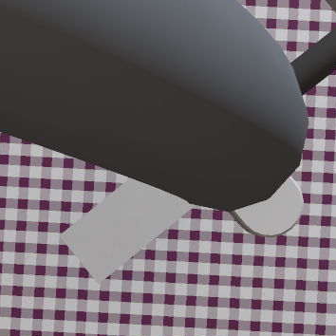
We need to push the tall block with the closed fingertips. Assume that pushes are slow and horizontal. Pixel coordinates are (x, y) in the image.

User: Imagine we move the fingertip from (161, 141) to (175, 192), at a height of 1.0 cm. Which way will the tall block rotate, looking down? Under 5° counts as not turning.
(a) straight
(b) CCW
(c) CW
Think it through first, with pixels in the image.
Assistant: In the image, it goes mostly down.
The center of mass is at (129, 220).
The push's line passes right of the center of mass.
Pushing down, right of the center of mass, turns it clockwise.
Answer: c
